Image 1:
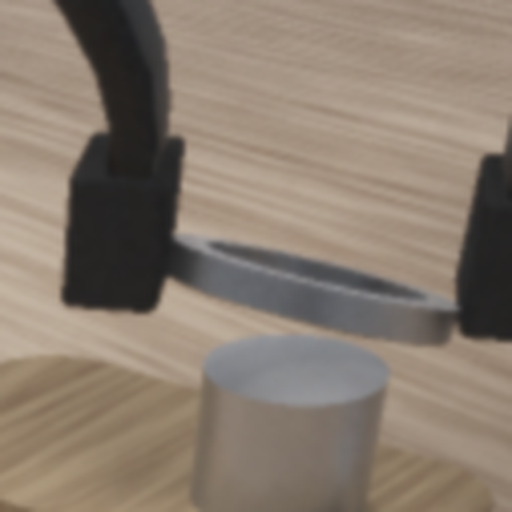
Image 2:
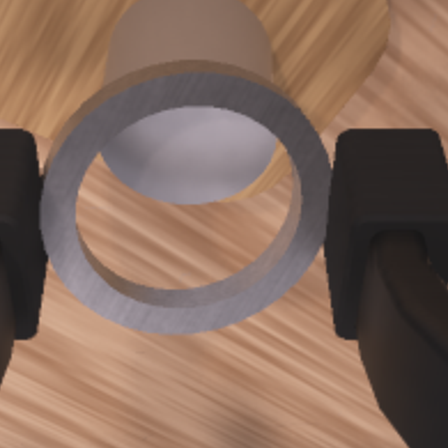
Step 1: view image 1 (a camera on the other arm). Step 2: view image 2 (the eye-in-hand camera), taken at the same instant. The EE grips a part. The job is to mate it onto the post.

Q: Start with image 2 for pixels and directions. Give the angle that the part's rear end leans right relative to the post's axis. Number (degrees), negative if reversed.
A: +10

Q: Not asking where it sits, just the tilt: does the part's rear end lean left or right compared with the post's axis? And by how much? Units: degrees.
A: Right, 10 deg

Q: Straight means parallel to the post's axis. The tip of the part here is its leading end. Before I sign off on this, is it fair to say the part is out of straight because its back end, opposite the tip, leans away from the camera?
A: No

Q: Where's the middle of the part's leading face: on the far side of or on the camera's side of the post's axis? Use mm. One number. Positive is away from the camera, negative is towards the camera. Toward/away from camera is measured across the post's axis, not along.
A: +2
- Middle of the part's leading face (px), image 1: (304, 307)
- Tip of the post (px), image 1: (295, 368)
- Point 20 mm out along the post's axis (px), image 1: (320, 190)
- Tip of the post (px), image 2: (186, 137)
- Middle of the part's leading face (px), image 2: (184, 196)
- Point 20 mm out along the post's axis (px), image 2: (181, 259)
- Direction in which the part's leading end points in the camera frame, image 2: [-0.16, -0.48, 0.86]
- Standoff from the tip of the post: 8 mm
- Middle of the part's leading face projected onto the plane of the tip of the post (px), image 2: (186, 151)
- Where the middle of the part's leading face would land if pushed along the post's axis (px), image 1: (294, 375)
